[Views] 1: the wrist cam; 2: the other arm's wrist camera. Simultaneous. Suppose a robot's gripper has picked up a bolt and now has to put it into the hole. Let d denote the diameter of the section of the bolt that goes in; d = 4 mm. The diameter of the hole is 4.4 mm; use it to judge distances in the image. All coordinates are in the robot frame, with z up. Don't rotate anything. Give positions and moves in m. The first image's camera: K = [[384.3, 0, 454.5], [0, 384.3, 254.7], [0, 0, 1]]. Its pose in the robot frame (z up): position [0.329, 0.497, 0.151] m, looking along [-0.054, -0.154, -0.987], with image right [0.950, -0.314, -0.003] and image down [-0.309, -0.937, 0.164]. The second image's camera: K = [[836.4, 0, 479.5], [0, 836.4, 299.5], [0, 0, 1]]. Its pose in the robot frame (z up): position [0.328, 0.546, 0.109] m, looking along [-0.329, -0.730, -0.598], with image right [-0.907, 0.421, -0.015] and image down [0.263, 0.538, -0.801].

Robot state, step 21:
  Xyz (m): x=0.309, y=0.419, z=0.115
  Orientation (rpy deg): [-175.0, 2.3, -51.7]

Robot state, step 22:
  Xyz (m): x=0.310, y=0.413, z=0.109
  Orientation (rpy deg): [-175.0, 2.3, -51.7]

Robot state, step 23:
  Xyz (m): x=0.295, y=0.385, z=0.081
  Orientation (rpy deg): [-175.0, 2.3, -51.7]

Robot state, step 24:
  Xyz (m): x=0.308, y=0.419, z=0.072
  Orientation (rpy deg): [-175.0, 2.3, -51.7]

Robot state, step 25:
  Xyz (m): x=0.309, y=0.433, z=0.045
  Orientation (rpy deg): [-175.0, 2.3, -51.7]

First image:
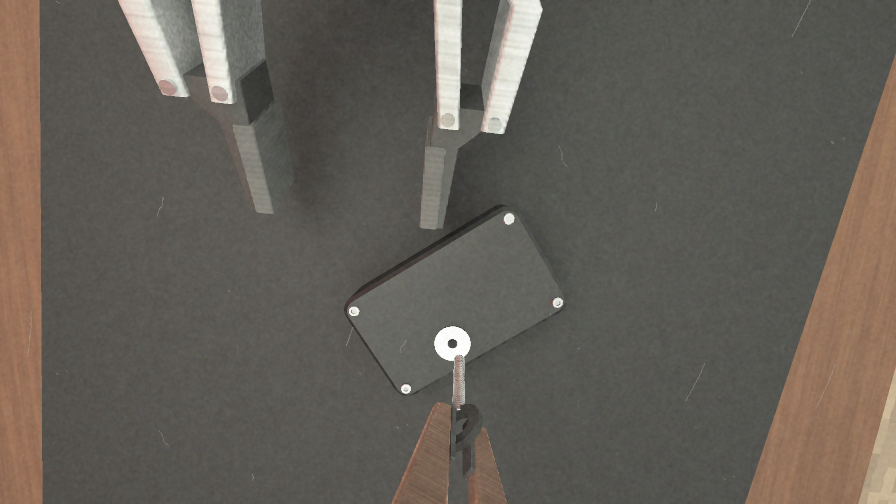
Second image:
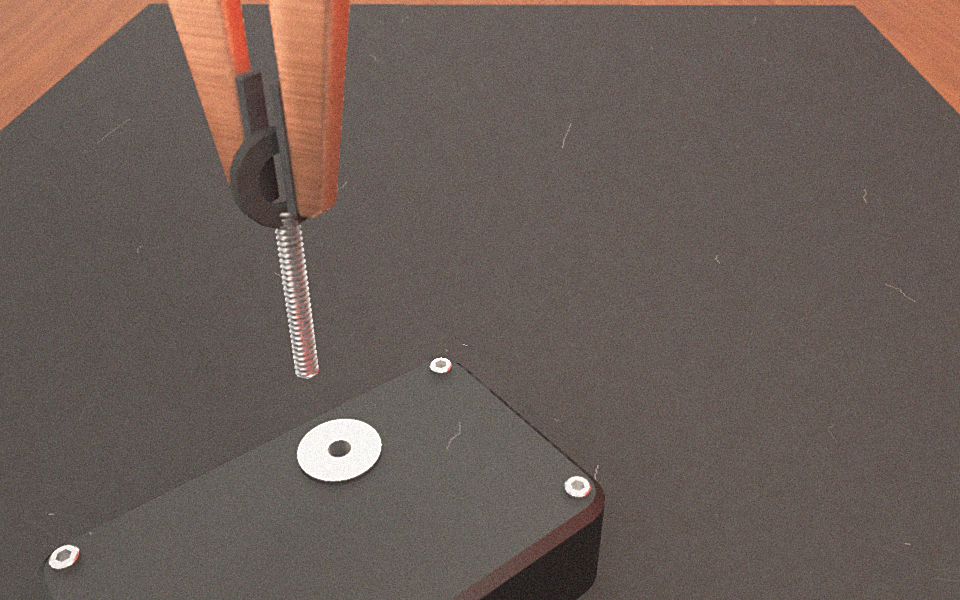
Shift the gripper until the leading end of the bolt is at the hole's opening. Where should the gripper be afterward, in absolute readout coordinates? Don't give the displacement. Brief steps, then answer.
Now at x=0.309, y=0.433, z=0.045
Move by x=-0.004, y=-0.002, z=-0.022
x: 0.309 - 0.004 = 0.305
y: 0.433 - 0.002 = 0.431
z: 0.045 - 0.022 = 0.023
Answer: x=0.305, y=0.431, z=0.023
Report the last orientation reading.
[-175.0, 2.3, -51.7]
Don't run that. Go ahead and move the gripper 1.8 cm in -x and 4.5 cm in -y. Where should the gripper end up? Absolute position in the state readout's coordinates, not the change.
x=0.291, y=0.388, z=0.045
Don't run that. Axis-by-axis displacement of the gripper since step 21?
x=0.000, y=0.014, z=-0.070
